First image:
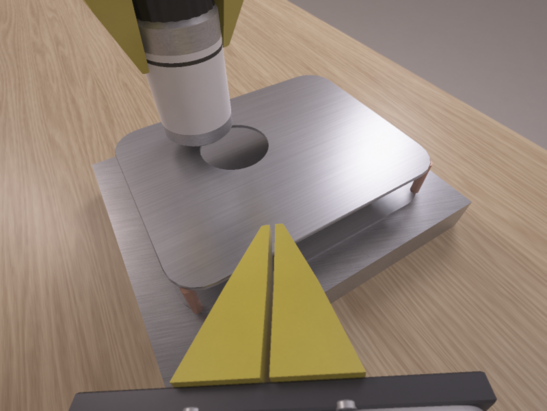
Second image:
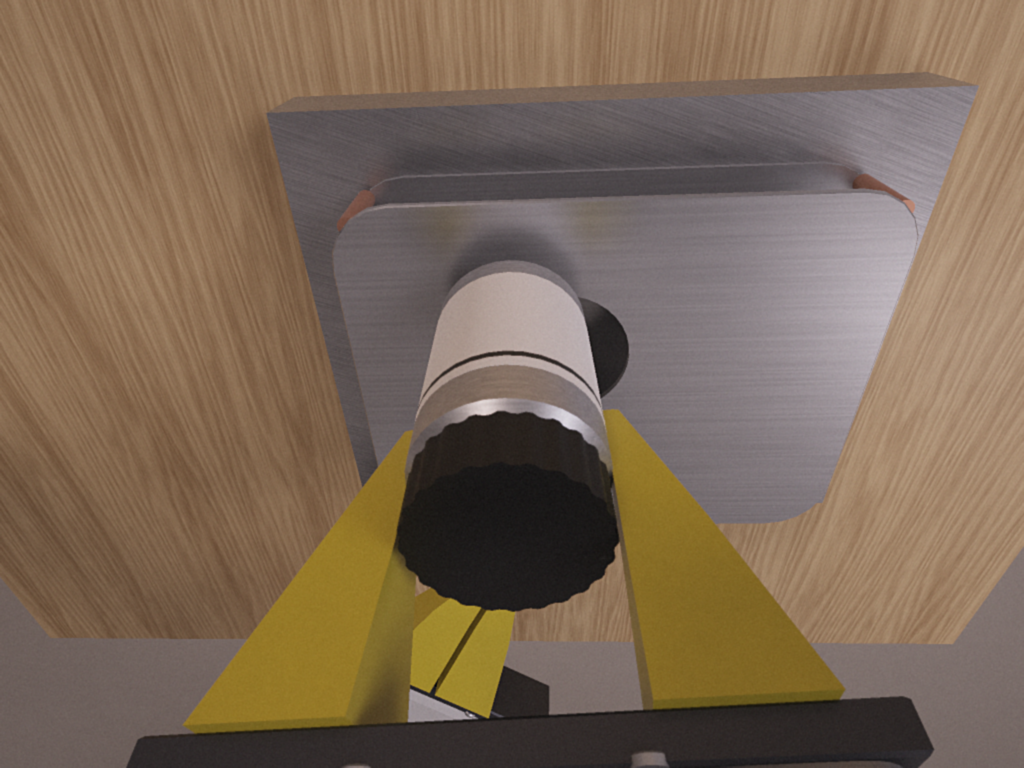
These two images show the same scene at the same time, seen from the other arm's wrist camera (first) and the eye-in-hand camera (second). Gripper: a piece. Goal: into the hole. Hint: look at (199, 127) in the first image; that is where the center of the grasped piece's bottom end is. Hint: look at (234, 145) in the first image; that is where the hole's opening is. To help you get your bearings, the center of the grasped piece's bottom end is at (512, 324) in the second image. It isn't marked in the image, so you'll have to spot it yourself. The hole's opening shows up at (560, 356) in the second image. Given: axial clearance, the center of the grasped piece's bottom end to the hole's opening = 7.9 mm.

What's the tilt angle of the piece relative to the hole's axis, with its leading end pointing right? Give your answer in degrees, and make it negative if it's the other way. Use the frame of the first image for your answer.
-0.4
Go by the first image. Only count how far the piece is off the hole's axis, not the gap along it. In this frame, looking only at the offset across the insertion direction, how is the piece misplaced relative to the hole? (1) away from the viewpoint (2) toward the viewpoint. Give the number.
1
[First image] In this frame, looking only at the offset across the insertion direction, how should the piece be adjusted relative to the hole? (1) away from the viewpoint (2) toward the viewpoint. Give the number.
2
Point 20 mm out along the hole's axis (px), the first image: (230, 115)
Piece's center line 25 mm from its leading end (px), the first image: (189, 84)
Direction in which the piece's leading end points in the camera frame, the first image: [0.01, 0.64, 0.76]
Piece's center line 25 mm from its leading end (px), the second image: (510, 379)
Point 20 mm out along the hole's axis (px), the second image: (564, 399)
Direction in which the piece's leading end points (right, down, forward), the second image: [0.01, -0.57, 0.82]
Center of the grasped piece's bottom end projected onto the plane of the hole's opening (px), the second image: (512, 309)
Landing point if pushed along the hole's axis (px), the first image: (202, 138)
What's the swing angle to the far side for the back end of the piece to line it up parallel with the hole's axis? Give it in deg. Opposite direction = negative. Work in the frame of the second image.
0.5
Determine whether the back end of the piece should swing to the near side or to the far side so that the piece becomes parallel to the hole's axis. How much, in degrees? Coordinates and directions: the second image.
0.5° to the far side
